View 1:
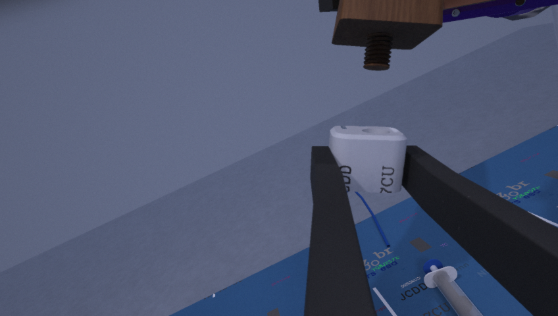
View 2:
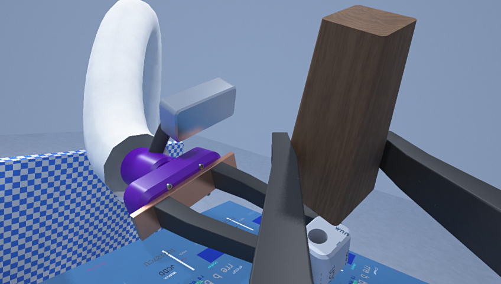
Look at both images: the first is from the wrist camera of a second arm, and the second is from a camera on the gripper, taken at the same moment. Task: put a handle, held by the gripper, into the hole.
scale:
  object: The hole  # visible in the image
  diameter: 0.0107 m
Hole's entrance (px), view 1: (375, 131)
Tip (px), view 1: (376, 68)
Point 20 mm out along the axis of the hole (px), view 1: (380, 79)
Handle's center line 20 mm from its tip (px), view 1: (382, 14)
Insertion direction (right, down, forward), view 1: [-0.01, 0.96, 0.26]
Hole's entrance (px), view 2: (317, 236)
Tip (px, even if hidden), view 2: (322, 201)
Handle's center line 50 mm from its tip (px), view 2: (342, 122)
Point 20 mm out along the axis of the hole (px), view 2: (319, 208)
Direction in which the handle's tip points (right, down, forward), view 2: [0.01, 0.76, 0.65]
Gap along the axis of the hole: 24.1 mm
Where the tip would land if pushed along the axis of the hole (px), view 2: (320, 234)
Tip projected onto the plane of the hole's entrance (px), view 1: (370, 130)

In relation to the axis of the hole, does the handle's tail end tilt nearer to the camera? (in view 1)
No

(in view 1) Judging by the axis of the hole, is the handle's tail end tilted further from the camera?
Yes

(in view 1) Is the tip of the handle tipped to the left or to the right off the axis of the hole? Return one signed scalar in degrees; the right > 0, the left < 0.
-1

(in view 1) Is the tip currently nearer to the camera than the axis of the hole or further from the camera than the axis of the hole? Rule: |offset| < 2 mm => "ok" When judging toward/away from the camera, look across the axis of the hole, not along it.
ok
